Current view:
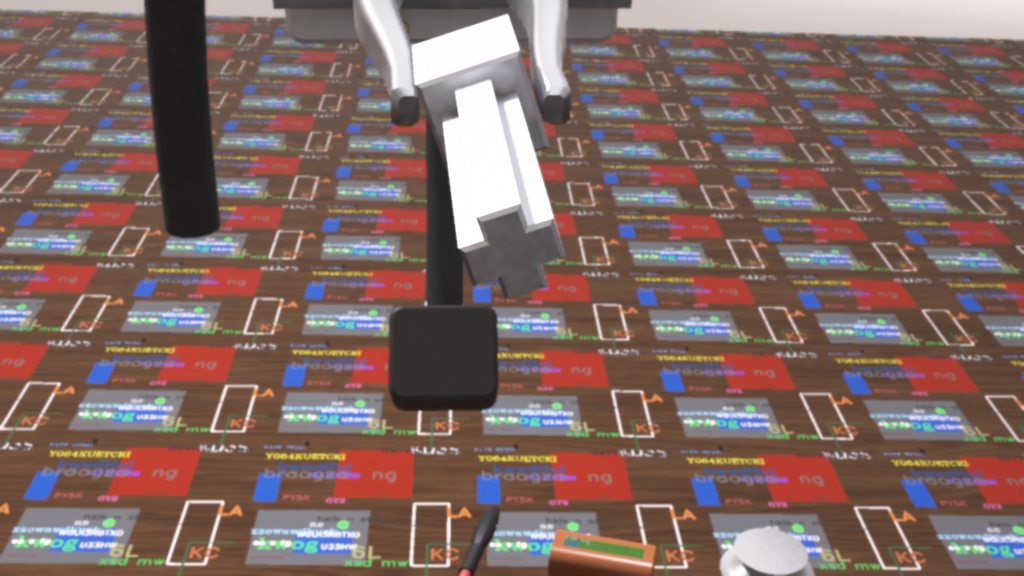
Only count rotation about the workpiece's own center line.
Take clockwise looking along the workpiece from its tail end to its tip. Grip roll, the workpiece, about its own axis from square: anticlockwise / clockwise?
Clockwise

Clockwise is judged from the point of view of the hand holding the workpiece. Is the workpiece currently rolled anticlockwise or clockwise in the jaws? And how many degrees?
18 degrees clockwise

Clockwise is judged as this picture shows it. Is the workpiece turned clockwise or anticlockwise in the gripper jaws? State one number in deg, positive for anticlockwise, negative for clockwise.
18
